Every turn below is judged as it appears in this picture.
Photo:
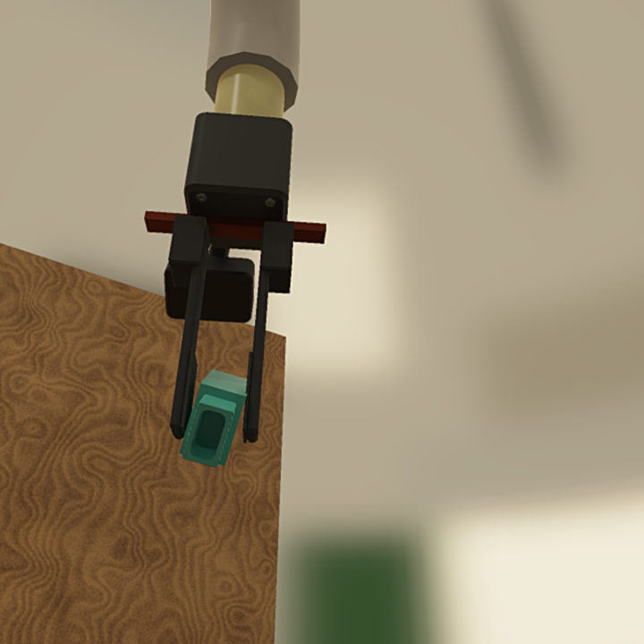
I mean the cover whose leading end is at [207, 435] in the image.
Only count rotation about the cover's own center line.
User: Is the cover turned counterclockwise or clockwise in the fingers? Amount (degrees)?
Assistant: clockwise, 14°
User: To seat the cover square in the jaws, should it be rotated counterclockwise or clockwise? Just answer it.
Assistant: counterclockwise
